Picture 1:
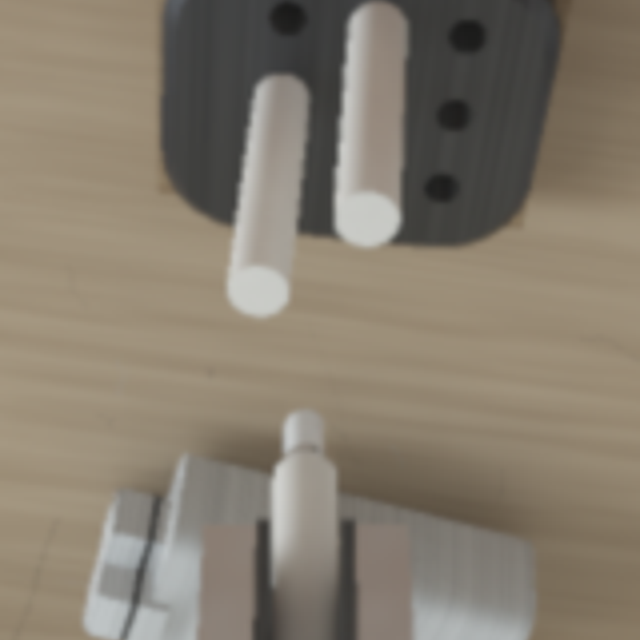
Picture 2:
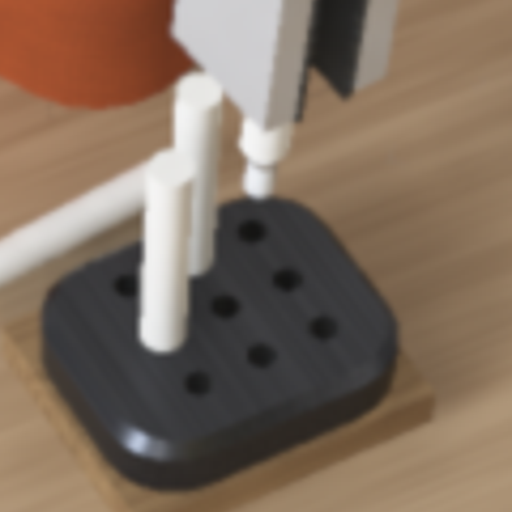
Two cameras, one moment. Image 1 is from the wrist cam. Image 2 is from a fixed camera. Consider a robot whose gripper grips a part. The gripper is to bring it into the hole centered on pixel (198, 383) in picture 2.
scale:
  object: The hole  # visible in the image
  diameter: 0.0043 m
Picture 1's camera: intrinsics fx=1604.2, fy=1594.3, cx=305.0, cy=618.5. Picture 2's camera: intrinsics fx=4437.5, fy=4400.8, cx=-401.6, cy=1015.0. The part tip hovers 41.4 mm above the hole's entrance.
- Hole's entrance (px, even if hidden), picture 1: (276, 172)
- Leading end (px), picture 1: (305, 423)
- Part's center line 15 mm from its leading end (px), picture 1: (305, 525)
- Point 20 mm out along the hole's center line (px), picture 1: (264, 274)
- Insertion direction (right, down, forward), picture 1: [0.06, -0.76, 0.64]
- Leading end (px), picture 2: (259, 186)
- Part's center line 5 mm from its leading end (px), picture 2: (263, 160)
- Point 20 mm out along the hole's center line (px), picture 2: (204, 293)
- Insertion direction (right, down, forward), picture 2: [0.08, 0.49, 0.87]
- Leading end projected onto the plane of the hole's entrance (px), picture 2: (245, 378)
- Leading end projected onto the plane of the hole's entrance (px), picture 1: (325, 193)
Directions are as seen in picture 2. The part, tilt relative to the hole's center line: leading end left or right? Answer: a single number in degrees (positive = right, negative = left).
-2.6
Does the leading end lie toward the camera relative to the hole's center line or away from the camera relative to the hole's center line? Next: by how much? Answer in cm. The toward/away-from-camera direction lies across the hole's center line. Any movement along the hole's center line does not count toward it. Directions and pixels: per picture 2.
0.13 cm away
